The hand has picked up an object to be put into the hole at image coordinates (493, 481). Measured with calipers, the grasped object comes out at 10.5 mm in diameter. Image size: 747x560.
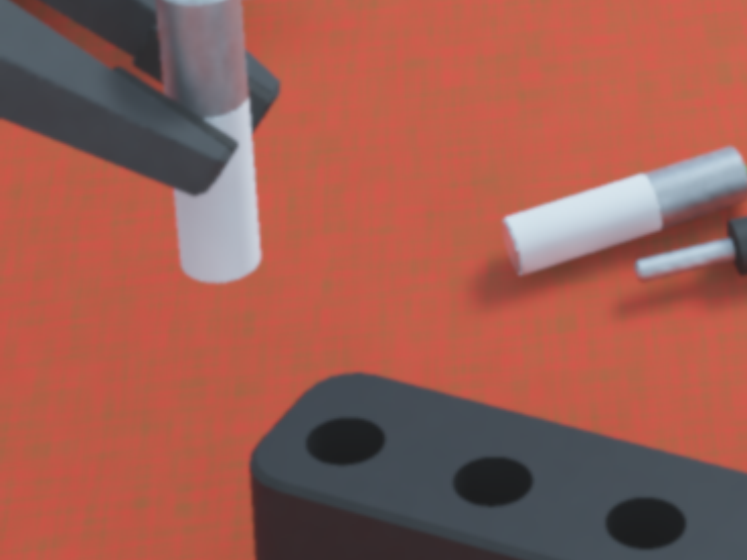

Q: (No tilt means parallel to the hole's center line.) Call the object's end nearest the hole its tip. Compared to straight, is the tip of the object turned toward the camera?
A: No
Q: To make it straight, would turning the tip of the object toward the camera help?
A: Yes
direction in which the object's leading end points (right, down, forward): [-0.07, 0.86, 0.51]
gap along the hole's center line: 32.4 mm
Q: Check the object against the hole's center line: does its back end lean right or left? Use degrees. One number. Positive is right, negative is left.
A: -0.8
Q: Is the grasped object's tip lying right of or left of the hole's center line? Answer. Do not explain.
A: left
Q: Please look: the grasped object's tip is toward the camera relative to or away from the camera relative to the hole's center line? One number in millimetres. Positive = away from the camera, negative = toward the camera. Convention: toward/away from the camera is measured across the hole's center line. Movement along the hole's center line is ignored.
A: 11.0
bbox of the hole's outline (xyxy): [452, 456, 533, 507]
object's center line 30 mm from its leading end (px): (205, 75)
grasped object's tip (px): (221, 261)
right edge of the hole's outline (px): (533, 478)
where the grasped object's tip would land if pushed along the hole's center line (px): (233, 450)
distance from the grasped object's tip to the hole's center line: 37.9 mm
